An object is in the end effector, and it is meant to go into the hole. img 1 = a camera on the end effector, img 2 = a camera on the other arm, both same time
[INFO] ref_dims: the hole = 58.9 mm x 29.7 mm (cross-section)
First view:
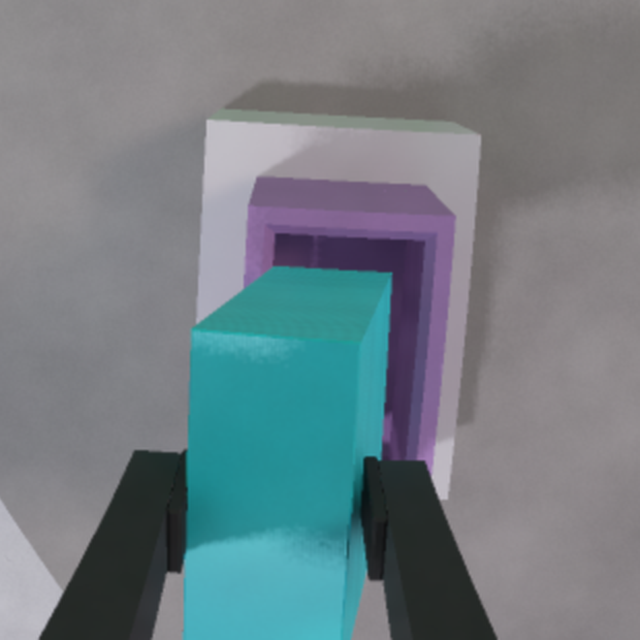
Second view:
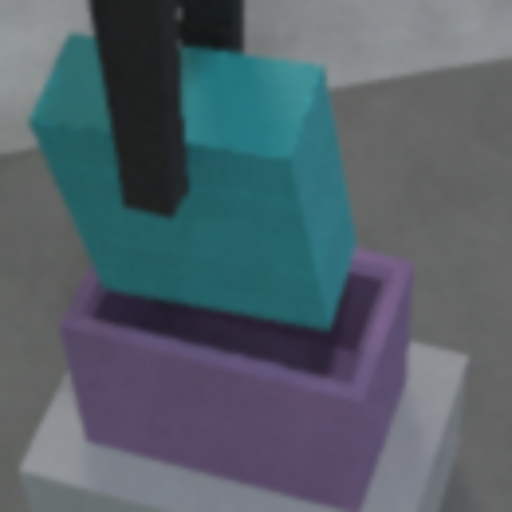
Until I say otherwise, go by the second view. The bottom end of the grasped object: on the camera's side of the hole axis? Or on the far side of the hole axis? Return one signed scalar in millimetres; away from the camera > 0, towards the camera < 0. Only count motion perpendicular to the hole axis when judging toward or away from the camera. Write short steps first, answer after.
The second view: leading end at (229, 266), hole at (238, 292)
The first view: leading end at (326, 401), hole at (340, 381)
Let g be the gap along the axis, d the offset away from the second view's camera, and s the offset to the right in the second view
s ≈ -1.4 mm
In the second view it looks 5.7 mm out along the axis: 0.63 g + 0.77 d = 5.7
In the first view it looks -3.1 mm across the axis (right is positive): 0.98 d + 0.21 s = -3.1
Solving: g = 12.5 mm, d = -2.9 mm
Answer: -2.9

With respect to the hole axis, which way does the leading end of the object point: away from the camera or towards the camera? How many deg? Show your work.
Leading end at (229, 266)
30 mm back along its center line: (204, 186)
If it were straight, that would be at (221, 170)
The difference has a component of 13.3 px towards the camera
At about 3.62 px/mm, that's 13.3 / 3.62 = 3.7 mm
Its tail end leans asin(3.7 / 30) = 7° that way, so its leading end points away from the camera
Answer: away, 7°

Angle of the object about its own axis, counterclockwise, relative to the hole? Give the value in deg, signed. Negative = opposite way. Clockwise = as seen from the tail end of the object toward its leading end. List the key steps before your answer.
Across its leading end, its midline runs from (120, 247) to (343, 287)
Matched to the hole, that would run from (121, 245) to (342, 289)
So it's rolled about 1° counterclockwise
Answer: 1

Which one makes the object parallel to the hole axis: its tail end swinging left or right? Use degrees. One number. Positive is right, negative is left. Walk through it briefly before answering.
Leading end at (229, 266)
30 mm back along its center line: (204, 186)
If it were straight, that would be at (221, 170)
The difference has a component of 18.6 px left
At about 5.03 px/mm, that's 18.6 / 5.03 = 3.7 mm
Its tail end leans asin(3.7 / 30) = 7° that way, so its leading end points right
Answer: 7

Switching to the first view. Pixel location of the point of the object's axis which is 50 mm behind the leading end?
(280, 494)

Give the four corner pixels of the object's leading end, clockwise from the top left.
(274, 265), (391, 272), (376, 529), (263, 519)

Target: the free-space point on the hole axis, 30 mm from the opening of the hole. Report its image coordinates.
(348, 437)

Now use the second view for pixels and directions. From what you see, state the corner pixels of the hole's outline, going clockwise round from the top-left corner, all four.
(139, 217), (384, 274), (345, 376), (90, 312)

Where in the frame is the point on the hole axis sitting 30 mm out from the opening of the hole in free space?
(230, 201)

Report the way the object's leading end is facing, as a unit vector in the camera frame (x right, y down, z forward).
[0.14, 0.42, 0.90]

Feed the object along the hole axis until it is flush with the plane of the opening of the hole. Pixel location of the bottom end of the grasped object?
(232, 303)

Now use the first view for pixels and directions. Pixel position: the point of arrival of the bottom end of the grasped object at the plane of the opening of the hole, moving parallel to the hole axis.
(324, 380)
